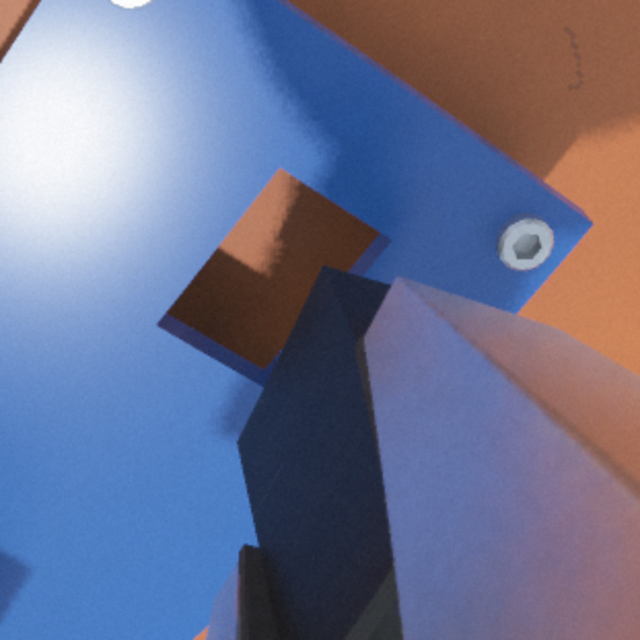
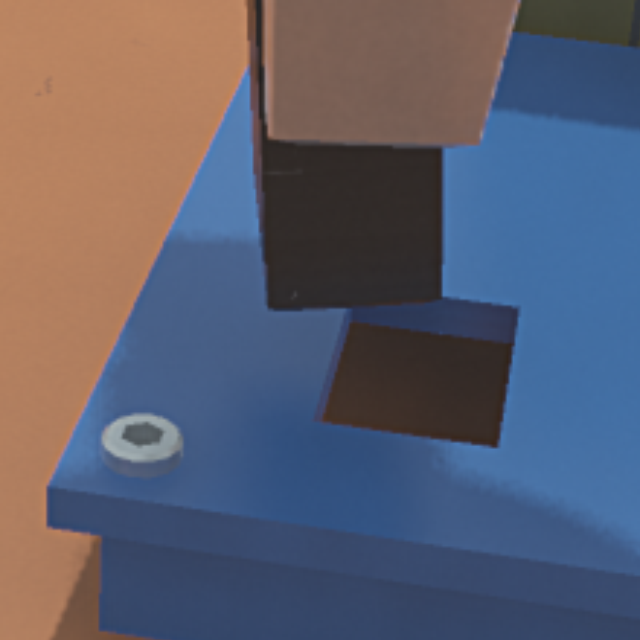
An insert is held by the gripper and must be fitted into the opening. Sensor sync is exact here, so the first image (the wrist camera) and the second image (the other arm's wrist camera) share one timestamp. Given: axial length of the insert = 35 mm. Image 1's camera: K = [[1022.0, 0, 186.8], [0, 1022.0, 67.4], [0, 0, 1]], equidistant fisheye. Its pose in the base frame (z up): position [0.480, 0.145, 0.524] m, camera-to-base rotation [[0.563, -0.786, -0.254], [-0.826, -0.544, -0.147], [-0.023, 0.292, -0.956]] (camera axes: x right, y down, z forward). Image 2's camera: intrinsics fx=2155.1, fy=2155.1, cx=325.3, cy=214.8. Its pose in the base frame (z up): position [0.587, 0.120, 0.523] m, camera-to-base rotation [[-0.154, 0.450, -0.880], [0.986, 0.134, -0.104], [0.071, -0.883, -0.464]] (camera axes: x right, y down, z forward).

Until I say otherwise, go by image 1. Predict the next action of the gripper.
Tilt the insert's tail end 6 degrees left, pivoting on its tip. Twist it 13 degrees clockwise, as seen from its tail end. Move the insert 5.0 mm left and 4.8 mm towards the camera. Then push it straight in.
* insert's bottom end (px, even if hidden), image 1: (338, 368)
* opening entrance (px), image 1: (272, 284)
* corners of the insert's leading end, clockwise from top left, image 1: (325, 271), (430, 301), (348, 454), (247, 431)
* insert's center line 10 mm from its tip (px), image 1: (362, 431)
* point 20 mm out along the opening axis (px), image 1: (285, 400)
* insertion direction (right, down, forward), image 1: [0.02, -0.29, 0.96]
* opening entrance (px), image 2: (421, 361)
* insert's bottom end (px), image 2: (343, 241)
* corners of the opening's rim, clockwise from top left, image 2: (353, 284), (520, 307), (498, 448), (312, 421)
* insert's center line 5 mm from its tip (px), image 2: (342, 185)
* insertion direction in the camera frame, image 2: [-0.07, 0.88, 0.46]
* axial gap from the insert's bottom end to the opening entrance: 9.7 mm
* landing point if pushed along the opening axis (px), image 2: (334, 349)
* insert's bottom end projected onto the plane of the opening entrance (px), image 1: (328, 316)
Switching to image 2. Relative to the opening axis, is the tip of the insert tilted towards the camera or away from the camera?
away
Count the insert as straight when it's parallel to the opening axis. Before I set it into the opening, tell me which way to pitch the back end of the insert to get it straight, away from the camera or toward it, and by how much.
Away from the camera by 3°
